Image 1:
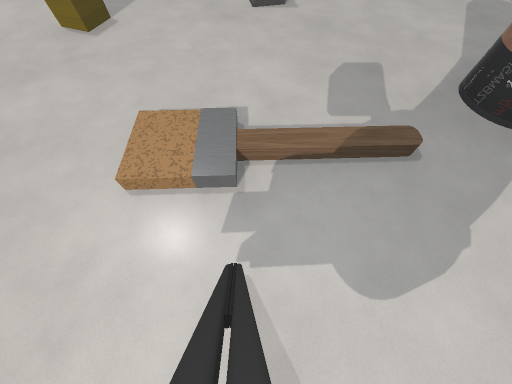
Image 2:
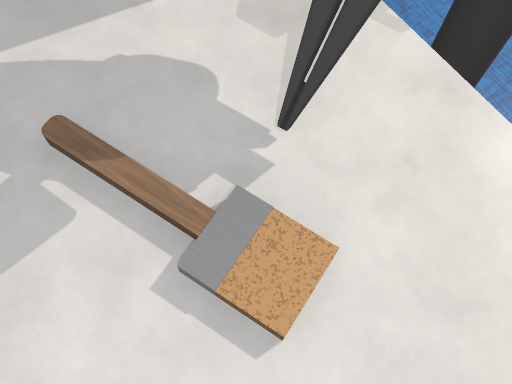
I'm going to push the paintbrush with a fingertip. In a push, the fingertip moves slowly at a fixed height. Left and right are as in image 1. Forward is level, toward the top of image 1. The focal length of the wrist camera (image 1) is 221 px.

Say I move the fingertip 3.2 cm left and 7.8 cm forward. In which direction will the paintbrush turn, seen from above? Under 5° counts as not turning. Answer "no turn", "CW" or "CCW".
CW
